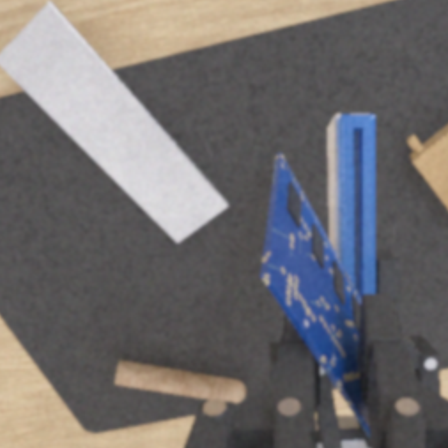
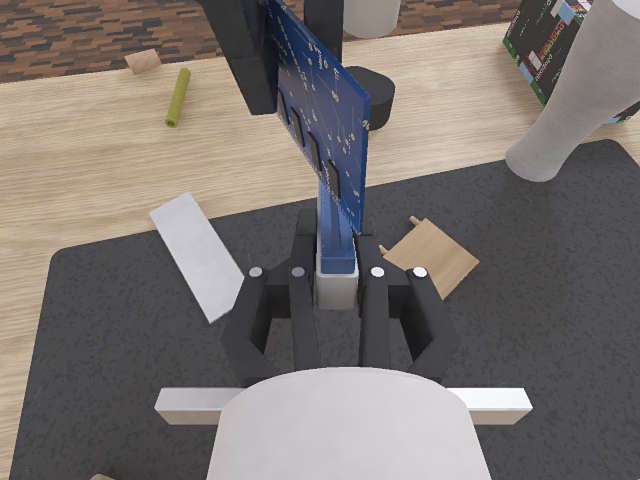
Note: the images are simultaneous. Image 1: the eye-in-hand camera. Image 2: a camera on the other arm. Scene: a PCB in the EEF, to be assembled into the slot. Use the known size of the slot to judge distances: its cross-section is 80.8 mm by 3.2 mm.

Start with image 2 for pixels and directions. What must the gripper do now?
Swing the PCB's back end 5° right and 30° farther from the camera, pivoting on its leading end. Roll it 26° clockwise, as seen from its back end. Move the PCB 10.0 mm right and 3.3 mm farther from the camera. Then guide it straight in.
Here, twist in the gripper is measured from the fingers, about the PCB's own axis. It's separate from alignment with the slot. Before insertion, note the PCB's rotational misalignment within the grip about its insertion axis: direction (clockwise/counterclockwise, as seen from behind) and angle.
Counterclockwise, 26°
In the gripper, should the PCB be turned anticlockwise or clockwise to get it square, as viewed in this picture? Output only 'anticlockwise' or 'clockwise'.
clockwise
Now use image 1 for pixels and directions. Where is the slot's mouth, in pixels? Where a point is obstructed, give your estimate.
(358, 248)
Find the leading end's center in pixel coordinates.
(337, 261)
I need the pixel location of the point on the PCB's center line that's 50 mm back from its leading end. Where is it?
(344, 368)
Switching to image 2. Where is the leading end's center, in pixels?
(311, 163)
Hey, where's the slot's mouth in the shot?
(333, 198)
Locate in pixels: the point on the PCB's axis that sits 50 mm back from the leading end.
(289, 44)
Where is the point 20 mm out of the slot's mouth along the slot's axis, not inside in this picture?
(334, 156)
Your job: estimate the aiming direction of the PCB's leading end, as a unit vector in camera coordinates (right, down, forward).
[0.09, 0.42, 0.90]
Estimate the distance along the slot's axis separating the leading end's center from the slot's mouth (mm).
18.2 mm
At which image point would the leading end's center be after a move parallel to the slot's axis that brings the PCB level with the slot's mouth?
(311, 201)
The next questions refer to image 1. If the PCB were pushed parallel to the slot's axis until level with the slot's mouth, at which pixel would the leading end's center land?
(330, 258)
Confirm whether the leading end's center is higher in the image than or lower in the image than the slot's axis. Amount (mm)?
Lower, 3.5 mm
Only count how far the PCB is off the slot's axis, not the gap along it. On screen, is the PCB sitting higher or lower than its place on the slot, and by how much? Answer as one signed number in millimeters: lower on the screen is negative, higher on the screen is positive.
-3.5 mm
